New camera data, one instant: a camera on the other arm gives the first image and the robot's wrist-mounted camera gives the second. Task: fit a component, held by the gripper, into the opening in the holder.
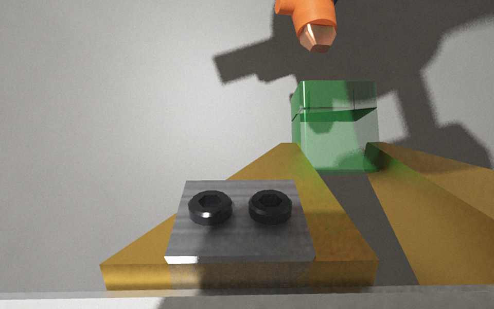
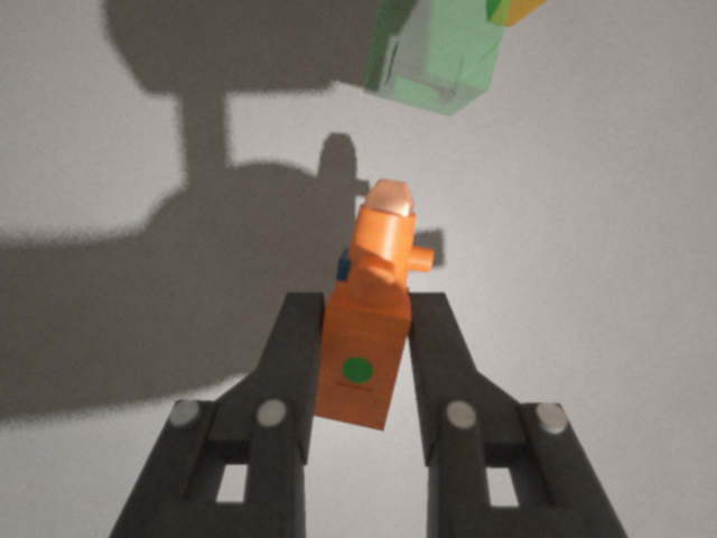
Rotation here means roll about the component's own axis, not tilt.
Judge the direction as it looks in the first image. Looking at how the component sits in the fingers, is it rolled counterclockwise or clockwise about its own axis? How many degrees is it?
Clockwise, 6°

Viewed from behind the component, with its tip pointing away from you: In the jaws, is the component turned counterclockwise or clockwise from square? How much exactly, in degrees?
Counterclockwise, 6°

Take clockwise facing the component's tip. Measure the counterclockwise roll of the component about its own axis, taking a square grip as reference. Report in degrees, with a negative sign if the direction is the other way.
-6
